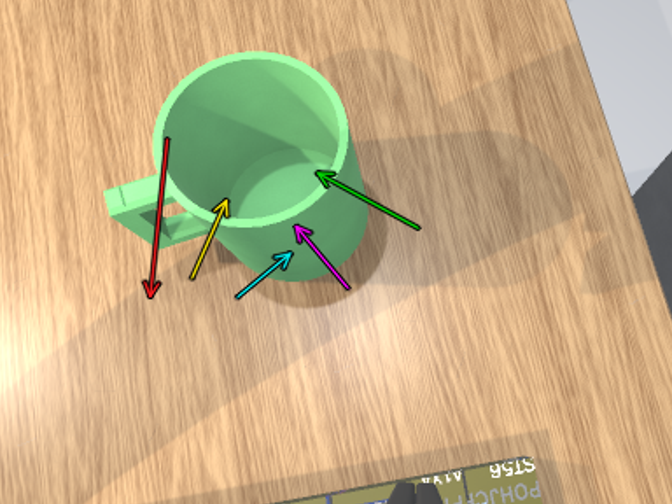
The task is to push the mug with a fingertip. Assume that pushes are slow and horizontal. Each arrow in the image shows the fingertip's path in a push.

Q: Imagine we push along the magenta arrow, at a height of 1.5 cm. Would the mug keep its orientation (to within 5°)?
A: Yes

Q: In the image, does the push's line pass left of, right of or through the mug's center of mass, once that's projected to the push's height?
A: Through it

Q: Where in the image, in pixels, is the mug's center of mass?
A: (268, 189)

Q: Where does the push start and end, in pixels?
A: From (347, 288) to (296, 226)
